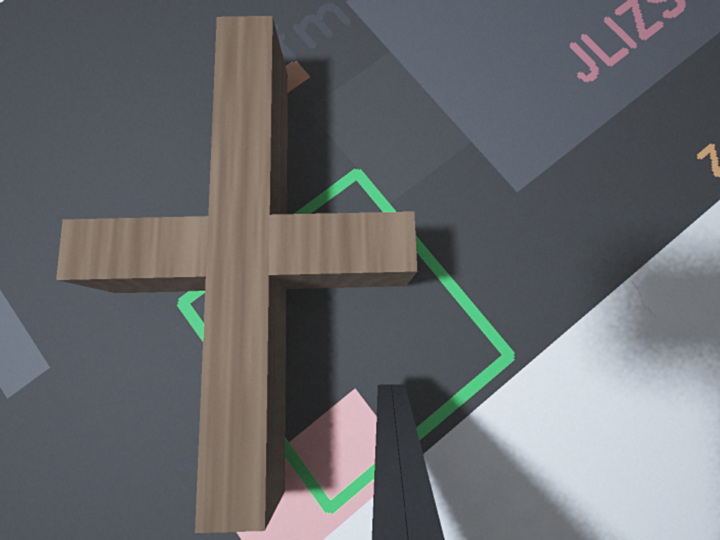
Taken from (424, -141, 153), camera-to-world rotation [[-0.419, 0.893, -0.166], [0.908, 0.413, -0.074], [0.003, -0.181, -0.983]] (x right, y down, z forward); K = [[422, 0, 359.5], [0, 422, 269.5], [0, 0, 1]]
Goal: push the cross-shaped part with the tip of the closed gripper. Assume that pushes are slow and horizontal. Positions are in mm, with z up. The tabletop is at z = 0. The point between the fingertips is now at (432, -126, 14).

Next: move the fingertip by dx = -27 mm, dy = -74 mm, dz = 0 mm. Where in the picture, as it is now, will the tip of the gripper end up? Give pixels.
(224, 223)

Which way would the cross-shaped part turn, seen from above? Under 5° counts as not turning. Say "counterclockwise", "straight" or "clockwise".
straight

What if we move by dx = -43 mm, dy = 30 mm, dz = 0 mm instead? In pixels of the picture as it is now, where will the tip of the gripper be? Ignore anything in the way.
(526, 311)

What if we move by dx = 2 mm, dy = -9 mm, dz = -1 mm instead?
(363, 386)
